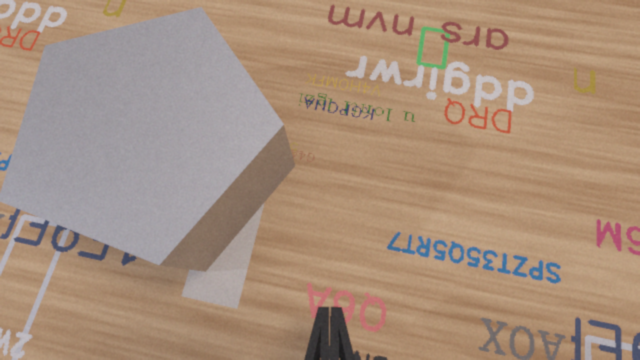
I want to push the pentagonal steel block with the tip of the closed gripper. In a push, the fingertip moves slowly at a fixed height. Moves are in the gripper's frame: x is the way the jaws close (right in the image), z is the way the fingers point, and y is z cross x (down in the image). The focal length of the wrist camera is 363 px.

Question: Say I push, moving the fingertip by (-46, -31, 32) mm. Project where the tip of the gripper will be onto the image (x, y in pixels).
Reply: (189, 169)

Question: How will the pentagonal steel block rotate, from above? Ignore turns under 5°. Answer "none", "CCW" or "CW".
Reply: none

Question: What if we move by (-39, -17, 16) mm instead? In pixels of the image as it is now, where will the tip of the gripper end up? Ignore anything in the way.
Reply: (202, 236)
